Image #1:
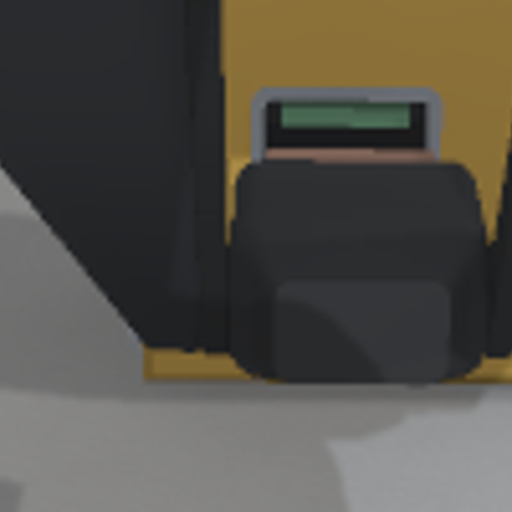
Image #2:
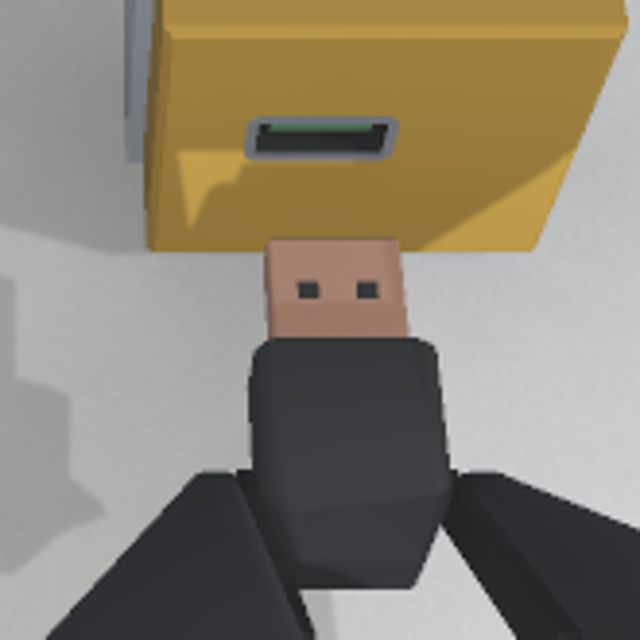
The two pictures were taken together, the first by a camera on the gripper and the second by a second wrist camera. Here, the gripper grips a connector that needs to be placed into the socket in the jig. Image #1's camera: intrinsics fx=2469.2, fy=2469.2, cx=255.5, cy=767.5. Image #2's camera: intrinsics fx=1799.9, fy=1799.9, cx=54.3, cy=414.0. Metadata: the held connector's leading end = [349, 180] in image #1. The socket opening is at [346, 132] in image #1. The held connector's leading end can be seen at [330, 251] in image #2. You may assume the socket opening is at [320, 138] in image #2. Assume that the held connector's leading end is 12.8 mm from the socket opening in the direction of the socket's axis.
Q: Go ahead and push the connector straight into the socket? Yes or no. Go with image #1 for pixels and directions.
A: Yes. It's lined up and straight, so guide it straight in.
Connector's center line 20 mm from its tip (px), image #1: [356, 268]
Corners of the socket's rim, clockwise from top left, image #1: [264, 100], [428, 101], [426, 164], [264, 163]
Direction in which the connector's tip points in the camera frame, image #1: [0.01, -0.49, 0.87]
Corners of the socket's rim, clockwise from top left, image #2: [258, 123], [388, 123], [380, 154], [254, 154]
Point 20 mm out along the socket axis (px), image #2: [336, 317]
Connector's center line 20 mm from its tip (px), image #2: [346, 444]
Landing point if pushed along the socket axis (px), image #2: [320, 138]
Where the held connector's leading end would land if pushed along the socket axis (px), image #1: [345, 132]
